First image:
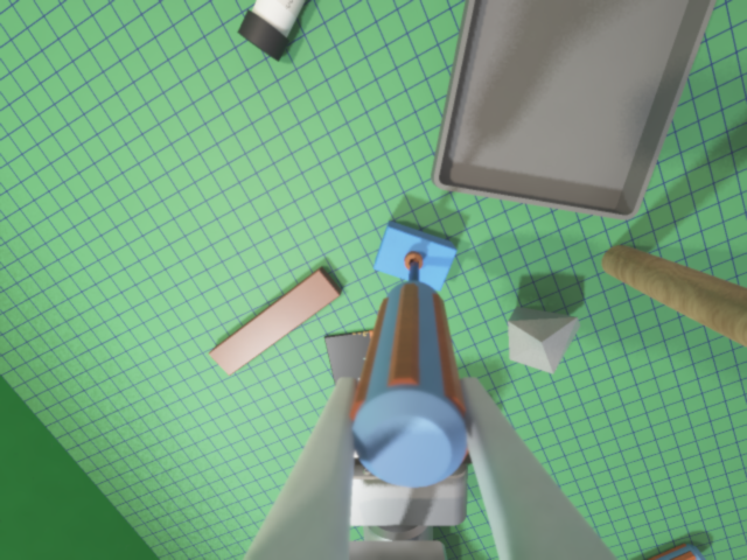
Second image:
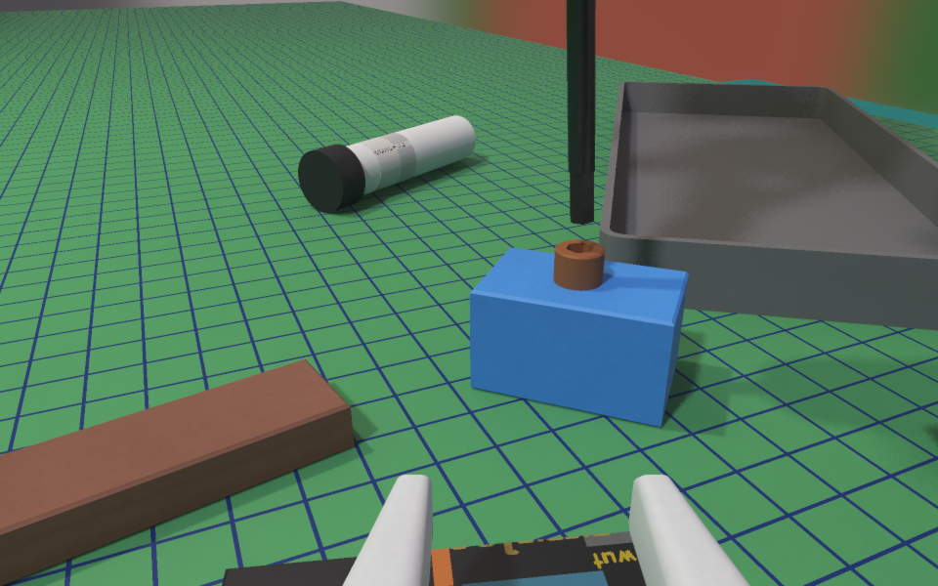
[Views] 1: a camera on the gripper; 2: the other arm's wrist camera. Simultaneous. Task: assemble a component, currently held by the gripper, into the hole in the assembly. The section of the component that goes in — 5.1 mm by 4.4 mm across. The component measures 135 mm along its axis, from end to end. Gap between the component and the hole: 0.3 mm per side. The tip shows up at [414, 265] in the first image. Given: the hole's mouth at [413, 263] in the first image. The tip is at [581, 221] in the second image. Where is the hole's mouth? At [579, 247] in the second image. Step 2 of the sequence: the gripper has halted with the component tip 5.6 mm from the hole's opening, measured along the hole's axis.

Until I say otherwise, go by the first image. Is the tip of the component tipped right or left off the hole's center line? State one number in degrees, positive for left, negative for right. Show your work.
Tip at [414, 265]
50 mm back along its center line: [413, 296]
If it were straight, that would be at [421, 299]
The difference has a component of 7.4 px left
At about 2.59 px/mm, that's 7.4 / 2.59 = 2.9 mm
Its back end leans asin(2.9 / 50) = 3° that way, so its tip points right
Answer: -3
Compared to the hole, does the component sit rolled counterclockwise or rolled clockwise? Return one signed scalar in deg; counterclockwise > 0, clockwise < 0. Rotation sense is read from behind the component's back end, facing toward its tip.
+18
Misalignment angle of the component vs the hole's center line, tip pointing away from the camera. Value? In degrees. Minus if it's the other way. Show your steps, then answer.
Tip at [414, 265]
50 mm back along its center line: [413, 296]
If it were straight, that would be at [421, 299]
The difference has a component of 4.2 px closer to the camera
At about 2.42 px/mm, that's 4.2 / 2.42 = 1.7 mm
Its back end leans asin(1.7 / 50) = 2° that way, so its tip points farther from the camera
Answer: +2
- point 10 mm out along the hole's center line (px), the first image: [414, 268]
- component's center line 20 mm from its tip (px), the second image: [581, 117]
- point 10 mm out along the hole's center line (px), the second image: [583, 199]
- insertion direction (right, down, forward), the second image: [0.01, 0.90, 0.43]
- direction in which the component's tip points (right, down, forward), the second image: [0.07, 0.91, 0.41]
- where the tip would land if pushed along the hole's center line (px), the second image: [580, 247]
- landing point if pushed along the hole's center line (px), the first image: [413, 262]
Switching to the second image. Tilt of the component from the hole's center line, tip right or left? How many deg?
4 degrees right
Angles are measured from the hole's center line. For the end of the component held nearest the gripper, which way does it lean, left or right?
left
